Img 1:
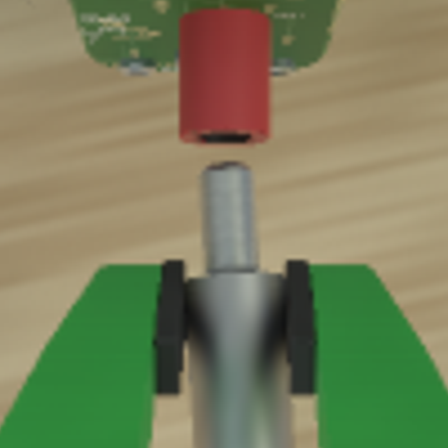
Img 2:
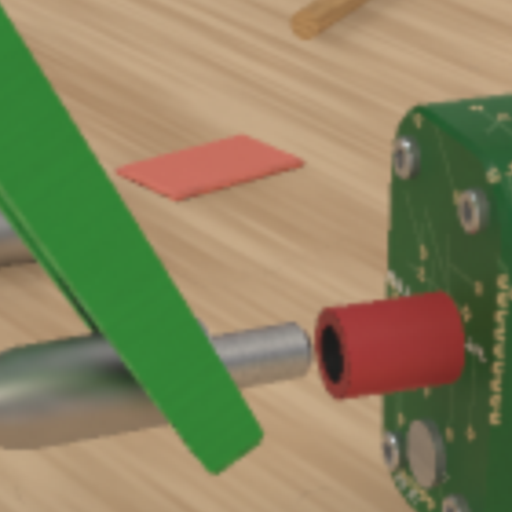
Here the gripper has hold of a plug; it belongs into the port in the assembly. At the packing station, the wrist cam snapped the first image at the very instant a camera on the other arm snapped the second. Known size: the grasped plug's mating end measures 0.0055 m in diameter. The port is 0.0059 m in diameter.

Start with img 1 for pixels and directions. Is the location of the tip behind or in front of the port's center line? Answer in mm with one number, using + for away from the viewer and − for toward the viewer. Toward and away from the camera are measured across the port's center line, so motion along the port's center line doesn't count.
-1.1

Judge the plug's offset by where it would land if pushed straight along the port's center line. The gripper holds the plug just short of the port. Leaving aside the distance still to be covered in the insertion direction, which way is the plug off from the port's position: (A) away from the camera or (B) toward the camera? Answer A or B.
B

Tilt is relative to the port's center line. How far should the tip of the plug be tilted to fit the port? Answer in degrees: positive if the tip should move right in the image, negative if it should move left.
+4°

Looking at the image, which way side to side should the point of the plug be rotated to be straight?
Right

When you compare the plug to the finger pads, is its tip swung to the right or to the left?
left

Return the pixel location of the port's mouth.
(224, 137)

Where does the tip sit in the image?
(225, 165)

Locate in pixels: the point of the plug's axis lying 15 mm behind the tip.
(235, 319)

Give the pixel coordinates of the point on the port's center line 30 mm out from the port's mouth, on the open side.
(224, 445)

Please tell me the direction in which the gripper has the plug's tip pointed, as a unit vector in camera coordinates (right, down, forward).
[-0.07, -1.00, 0.07]

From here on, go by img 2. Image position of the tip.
(304, 348)

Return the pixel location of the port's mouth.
(332, 354)

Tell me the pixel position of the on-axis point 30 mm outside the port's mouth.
(35, 398)

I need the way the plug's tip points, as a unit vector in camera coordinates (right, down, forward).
[0.92, -0.20, 0.35]

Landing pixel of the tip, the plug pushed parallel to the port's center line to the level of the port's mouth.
(332, 344)

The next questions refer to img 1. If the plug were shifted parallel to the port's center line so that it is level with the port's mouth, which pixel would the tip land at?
(225, 135)

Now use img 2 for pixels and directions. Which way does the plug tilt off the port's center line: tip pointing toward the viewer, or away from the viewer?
away
